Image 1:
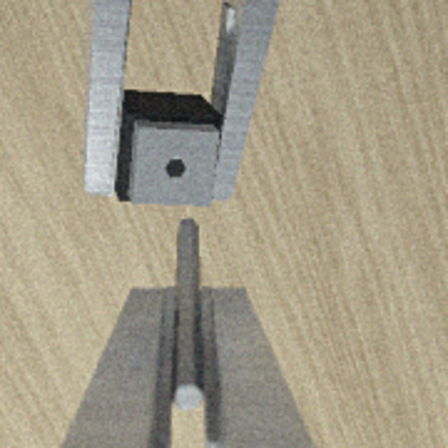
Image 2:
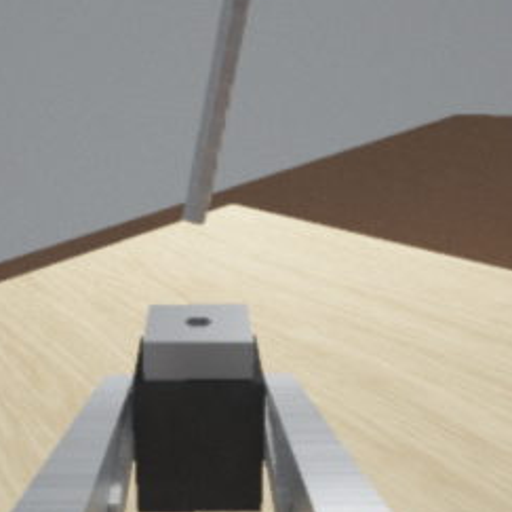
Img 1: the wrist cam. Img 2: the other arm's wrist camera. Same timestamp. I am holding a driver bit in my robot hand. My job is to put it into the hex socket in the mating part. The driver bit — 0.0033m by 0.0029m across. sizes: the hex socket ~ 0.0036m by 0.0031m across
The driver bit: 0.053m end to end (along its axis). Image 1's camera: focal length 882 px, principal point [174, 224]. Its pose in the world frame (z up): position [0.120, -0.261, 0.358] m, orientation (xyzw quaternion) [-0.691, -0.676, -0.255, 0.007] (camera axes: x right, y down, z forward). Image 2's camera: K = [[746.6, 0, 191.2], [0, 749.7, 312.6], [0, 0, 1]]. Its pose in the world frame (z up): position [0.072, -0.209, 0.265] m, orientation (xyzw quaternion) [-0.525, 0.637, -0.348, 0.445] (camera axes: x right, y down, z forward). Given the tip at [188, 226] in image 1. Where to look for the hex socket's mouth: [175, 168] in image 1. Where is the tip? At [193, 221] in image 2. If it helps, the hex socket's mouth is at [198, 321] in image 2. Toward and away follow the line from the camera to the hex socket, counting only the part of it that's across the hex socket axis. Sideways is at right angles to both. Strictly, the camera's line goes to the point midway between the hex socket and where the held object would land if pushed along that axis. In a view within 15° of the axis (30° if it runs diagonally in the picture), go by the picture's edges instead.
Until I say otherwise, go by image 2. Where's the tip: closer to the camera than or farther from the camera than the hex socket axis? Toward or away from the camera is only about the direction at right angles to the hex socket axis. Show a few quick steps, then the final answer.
Image 2: tip at [193, 221], hex socket at [198, 321]
Image 1: tip at [188, 226], hex socket at [175, 168]
Let g be the gap along the axis, d the offset away from image 2's camera, and s the offset to the right in image 2
s ≈ -0.4 mm
In image 2 it looks 13.0 mm out along the axis: 0.93 g + 0.37 d = 13.0
In image 1 it looks 8.7 mm out along the axis: 0.34 g + 0.76 d - 0.56 s = 8.7
Solving: g = 11.6 mm, d = 6.0 mm
Answer: farther
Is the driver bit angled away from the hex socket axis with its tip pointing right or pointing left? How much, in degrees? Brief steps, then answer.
Tip at [193, 221]
20 mm back along its center line: [224, 63]
If it were straight, that would be at [192, 60]
The difference has a component of 32.2 px right
At about 8.26 px/mm, that's 32.2 / 8.26 = 3.9 mm
Its rear end leans asin(3.9 / 20) = 11° that way, so its tip points left
Answer: left, 11 degrees
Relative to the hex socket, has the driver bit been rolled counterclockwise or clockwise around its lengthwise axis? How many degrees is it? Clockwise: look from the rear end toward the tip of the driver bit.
Unclear from this view: probably between 5 degrees clockwise and 25 degrees counterclockwise. A closer look or another angle would help.
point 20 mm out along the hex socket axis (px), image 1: [200, 207]
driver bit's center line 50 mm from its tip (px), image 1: [188, 383]
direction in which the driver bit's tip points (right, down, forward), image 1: [0.01, -0.32, 0.95]
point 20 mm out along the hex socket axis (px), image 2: [196, 165]
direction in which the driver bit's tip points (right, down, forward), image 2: [-0.18, 0.91, 0.37]
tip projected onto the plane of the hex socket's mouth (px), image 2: [194, 305]
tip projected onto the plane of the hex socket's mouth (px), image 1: [174, 202]
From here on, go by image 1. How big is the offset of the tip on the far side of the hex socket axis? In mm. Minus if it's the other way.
+5.2
